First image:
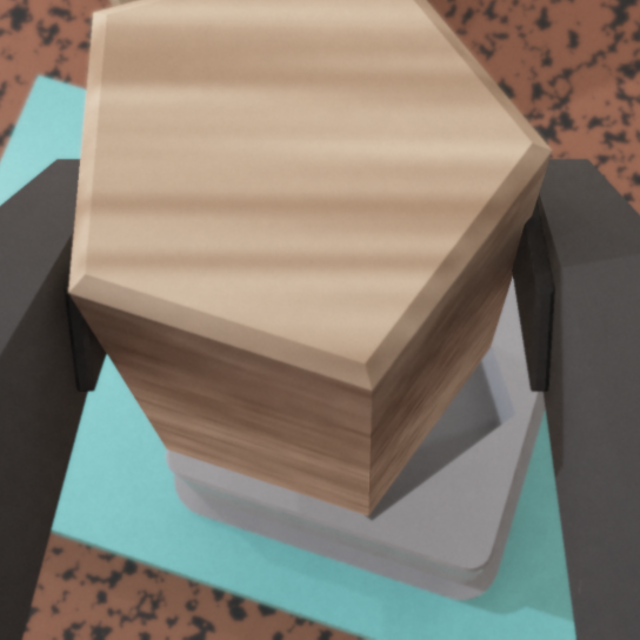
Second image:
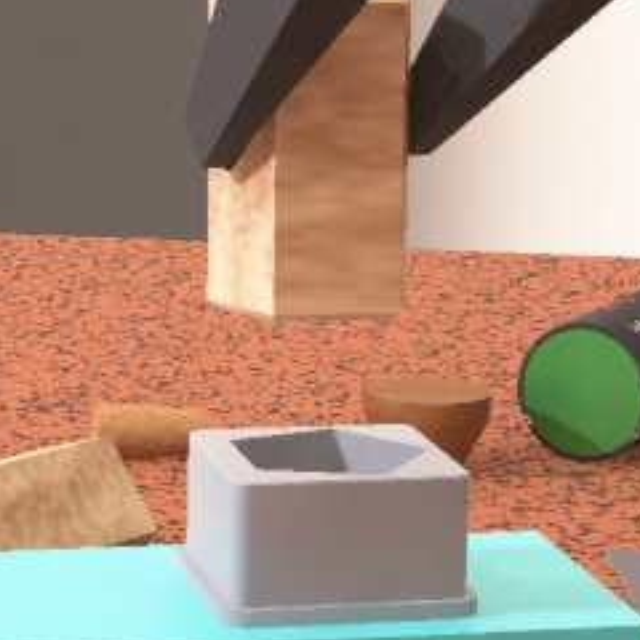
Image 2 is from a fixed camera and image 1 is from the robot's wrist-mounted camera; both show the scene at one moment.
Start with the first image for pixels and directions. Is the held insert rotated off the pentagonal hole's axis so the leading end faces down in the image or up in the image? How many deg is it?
Down, 3 degrees
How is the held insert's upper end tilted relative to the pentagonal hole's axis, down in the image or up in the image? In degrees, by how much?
Up, 3 degrees
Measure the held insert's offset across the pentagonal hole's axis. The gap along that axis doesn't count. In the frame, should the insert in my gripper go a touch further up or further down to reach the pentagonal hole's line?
up
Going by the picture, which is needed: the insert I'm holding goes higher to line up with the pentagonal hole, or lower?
higher
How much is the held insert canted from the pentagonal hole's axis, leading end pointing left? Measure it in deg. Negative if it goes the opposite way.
1
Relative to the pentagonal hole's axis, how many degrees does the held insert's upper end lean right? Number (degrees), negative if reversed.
1
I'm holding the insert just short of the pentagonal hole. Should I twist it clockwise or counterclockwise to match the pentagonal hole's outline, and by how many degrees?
Clockwise, 18 degrees.
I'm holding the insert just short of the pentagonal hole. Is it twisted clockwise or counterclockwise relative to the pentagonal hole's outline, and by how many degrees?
Counterclockwise, 18 degrees.
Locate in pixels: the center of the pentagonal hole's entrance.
(372, 368)
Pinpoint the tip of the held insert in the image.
(315, 350)
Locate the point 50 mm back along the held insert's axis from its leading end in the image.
(292, 143)
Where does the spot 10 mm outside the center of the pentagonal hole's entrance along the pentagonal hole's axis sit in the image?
(371, 349)
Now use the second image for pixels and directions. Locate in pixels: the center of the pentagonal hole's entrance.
(326, 452)
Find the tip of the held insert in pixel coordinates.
(314, 309)
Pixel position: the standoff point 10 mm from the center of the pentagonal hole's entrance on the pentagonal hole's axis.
(328, 392)
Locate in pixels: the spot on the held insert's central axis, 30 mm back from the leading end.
(317, 122)
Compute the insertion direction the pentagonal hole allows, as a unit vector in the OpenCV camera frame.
[-0.03, 0.97, 0.26]
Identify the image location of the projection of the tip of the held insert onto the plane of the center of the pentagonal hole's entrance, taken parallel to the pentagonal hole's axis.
(310, 459)
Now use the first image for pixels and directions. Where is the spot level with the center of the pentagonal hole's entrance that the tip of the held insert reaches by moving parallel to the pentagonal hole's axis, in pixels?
(326, 397)
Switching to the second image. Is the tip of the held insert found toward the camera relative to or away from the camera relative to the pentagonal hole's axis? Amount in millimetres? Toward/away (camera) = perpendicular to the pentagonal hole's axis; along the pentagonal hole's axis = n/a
Toward, 5.8 mm
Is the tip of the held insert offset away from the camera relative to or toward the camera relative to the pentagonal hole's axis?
Toward
